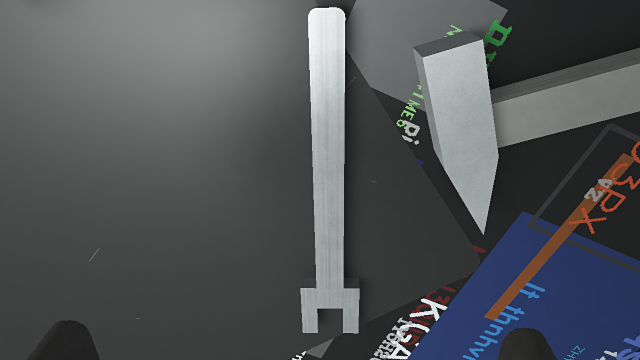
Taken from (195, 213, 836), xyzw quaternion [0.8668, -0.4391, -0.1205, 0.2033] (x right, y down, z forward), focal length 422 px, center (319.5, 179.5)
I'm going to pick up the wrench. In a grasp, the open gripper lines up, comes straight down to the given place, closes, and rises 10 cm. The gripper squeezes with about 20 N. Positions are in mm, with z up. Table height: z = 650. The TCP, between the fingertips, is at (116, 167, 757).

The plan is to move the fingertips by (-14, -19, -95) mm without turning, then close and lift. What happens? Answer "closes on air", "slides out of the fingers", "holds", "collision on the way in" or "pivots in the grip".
closes on air

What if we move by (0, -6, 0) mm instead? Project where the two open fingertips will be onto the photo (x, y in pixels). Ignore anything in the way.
(118, 352) and (512, 359)

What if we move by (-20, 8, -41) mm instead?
(113, 274) and (402, 278)

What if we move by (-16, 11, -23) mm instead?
(82, 299) and (410, 304)
